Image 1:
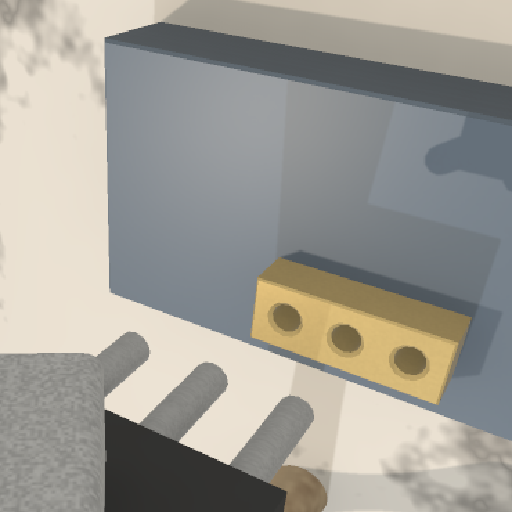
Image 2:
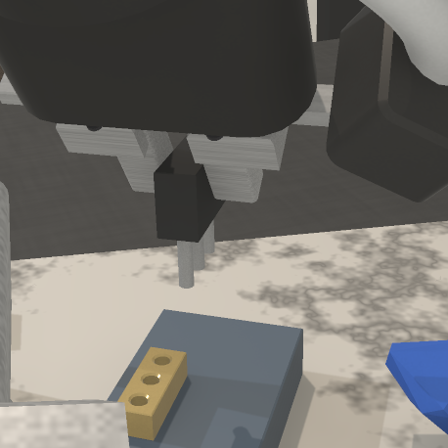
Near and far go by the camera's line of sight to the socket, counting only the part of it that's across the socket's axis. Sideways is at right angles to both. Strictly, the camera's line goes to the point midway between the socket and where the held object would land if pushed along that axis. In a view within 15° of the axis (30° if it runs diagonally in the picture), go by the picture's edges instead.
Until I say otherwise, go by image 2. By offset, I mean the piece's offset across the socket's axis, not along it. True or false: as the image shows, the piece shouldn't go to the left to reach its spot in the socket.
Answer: False
